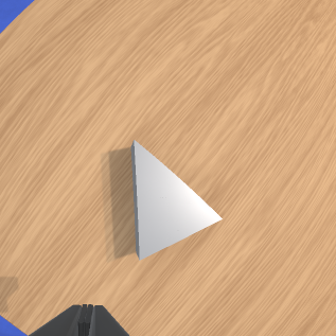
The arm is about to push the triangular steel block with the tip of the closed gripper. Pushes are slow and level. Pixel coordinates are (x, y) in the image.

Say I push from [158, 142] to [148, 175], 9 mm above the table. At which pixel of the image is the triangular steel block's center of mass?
[163, 205]

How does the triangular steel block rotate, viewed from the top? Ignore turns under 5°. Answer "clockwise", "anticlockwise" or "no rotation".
anticlockwise
